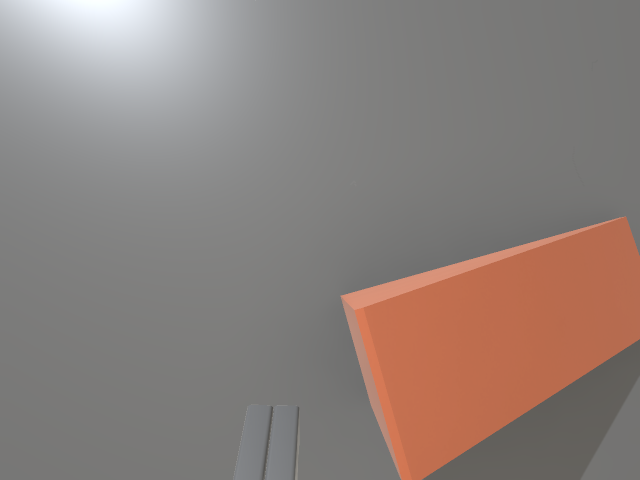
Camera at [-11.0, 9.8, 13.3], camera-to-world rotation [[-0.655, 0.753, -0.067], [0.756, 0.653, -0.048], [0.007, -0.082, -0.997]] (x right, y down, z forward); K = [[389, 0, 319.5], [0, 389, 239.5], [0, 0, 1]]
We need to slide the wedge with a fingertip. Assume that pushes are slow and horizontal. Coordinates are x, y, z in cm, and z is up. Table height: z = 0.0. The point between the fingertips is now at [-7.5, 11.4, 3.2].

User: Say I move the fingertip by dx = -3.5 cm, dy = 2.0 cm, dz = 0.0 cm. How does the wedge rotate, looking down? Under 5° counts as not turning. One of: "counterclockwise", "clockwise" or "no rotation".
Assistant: no rotation

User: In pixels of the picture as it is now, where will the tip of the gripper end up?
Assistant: [423, 365]

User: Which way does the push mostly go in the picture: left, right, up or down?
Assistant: right

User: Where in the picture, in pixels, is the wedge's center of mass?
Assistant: [476, 328]

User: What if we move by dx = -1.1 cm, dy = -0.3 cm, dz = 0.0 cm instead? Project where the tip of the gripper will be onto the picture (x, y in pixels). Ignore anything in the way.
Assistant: [294, 378]
